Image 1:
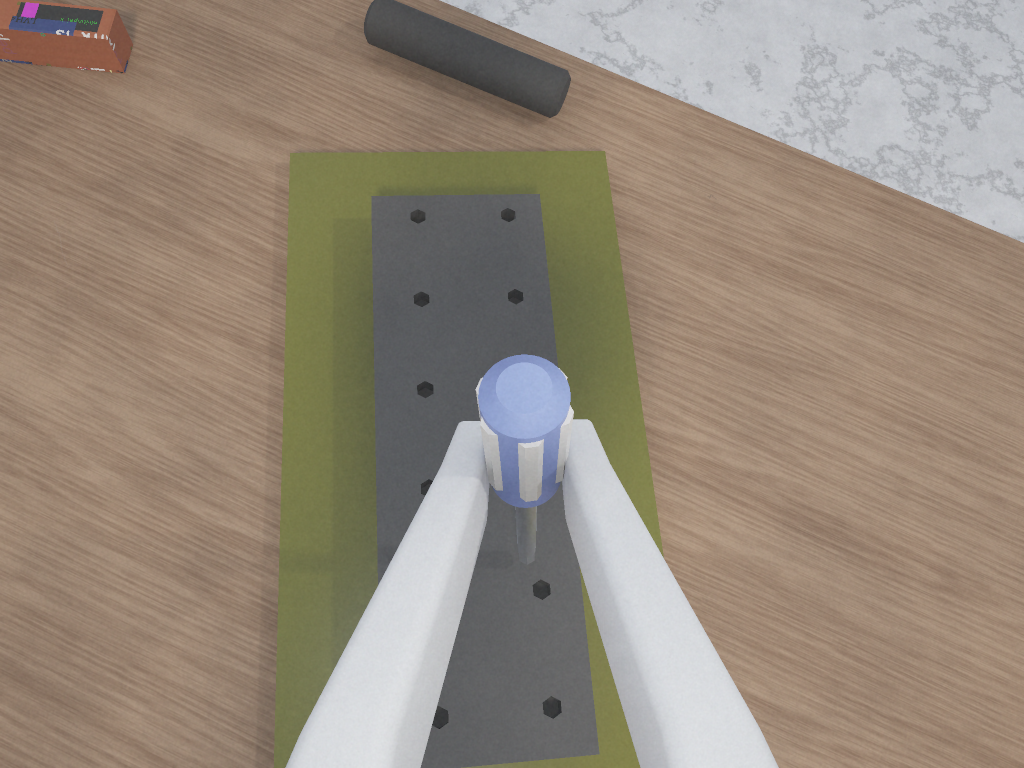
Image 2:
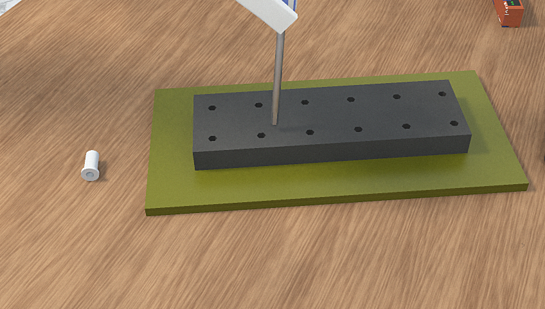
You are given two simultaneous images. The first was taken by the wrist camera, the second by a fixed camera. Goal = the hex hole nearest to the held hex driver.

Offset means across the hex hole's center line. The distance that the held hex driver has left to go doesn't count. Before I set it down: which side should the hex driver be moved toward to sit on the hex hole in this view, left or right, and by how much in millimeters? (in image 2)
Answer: Left, 9 millimeters
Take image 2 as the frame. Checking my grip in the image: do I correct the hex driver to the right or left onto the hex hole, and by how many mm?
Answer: Left, 9 mm
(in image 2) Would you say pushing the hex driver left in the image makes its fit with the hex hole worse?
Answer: No
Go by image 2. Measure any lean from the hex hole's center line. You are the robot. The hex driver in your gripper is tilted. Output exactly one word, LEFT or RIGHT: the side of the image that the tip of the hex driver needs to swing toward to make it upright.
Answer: RIGHT
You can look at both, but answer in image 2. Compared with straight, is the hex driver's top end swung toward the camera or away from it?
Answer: The top end is swung away from the camera.
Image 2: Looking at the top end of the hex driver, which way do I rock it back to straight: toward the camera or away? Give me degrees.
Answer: Toward the camera, 6°
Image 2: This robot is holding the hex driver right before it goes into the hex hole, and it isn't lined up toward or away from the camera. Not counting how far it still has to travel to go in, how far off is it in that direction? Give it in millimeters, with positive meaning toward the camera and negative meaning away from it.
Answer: -5 mm
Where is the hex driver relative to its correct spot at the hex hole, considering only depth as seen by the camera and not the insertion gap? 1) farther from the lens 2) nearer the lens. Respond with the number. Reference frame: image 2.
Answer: 1
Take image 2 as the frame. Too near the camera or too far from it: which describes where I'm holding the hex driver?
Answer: Too far from it.
